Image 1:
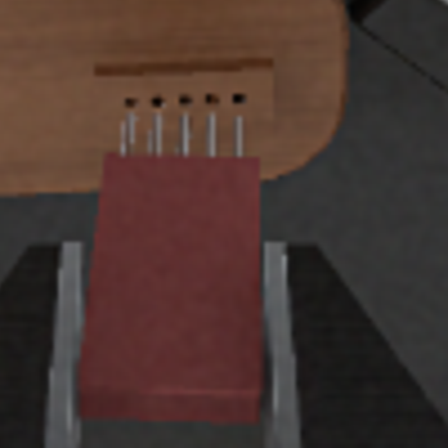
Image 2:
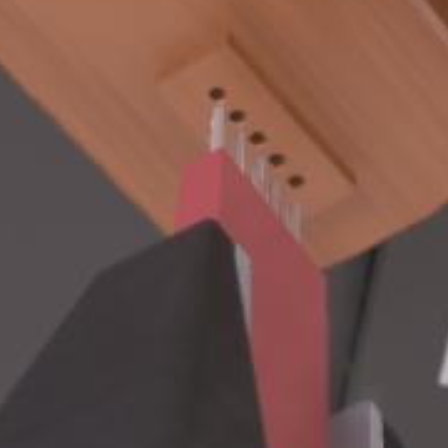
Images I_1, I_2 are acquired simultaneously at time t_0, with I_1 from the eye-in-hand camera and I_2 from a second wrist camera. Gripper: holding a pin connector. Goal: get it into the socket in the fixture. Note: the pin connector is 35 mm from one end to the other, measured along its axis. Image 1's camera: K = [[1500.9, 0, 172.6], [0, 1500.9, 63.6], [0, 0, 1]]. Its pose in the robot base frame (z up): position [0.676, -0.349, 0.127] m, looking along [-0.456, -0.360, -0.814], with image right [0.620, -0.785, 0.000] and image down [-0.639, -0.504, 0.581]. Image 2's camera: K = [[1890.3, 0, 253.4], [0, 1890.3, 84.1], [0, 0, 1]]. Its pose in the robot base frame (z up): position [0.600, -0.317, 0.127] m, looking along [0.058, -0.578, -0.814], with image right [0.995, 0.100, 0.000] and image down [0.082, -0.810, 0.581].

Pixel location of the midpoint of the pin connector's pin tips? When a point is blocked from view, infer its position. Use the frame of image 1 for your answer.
(184, 118)

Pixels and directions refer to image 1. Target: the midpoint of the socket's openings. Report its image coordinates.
(184, 101)

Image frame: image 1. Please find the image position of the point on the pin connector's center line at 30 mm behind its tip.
(171, 355)

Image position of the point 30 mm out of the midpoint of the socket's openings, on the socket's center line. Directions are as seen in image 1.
(187, 331)

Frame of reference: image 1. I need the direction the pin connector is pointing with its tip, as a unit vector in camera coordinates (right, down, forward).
[0.04, -0.58, 0.81]

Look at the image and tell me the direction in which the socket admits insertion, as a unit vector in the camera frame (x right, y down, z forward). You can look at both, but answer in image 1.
[0.00, -0.58, 0.81]

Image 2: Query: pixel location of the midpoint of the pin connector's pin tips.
(256, 160)

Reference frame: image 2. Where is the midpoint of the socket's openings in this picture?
(257, 140)

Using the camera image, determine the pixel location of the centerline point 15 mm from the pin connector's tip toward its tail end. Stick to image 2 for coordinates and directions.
(252, 290)

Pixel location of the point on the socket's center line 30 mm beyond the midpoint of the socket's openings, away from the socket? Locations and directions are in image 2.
(257, 430)

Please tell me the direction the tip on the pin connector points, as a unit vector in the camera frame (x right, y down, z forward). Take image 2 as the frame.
[0.02, -0.55, 0.83]

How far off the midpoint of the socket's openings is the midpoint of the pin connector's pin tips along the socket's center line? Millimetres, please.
2.6 mm

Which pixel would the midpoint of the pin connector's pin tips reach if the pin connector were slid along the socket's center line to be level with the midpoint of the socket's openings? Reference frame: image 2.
(256, 139)

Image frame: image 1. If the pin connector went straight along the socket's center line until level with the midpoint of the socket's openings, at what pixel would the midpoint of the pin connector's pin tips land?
(184, 101)

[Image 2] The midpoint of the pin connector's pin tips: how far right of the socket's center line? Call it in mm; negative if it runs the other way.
0.0

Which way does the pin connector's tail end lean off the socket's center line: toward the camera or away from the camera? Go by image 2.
toward

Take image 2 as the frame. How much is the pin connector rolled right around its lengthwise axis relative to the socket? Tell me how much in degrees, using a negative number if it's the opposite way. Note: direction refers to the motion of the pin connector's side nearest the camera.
3
